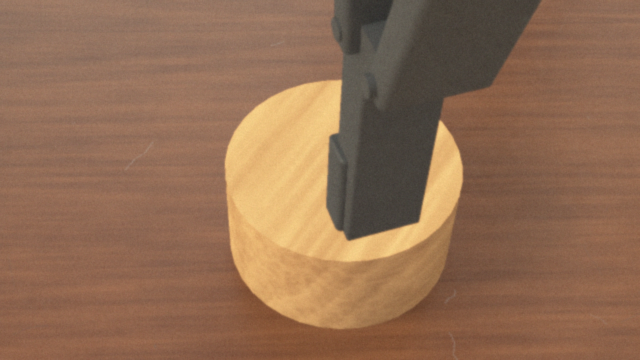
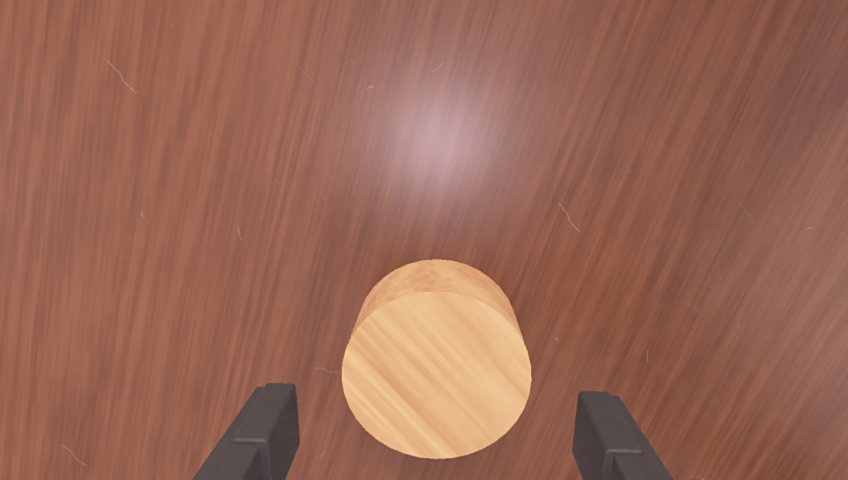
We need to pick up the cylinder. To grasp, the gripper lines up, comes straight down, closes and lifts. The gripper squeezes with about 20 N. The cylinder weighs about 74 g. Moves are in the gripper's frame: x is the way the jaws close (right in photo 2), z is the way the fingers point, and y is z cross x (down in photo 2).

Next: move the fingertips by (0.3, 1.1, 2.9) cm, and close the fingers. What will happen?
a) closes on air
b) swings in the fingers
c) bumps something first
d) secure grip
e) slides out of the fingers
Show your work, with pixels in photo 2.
Open fingertips: (332, 390) and (559, 396)
Their height above the table: 4.2 cm
Way in: clear.
Between the pads: nothing. They close 0.8 cm short of it.
Answer: a
